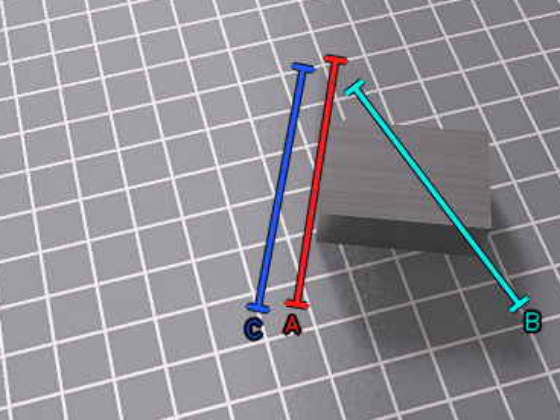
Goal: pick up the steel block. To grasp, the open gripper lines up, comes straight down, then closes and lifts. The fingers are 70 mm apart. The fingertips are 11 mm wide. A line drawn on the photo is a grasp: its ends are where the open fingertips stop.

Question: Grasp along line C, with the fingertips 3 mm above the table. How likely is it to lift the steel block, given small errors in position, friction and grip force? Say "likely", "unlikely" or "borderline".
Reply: unlikely
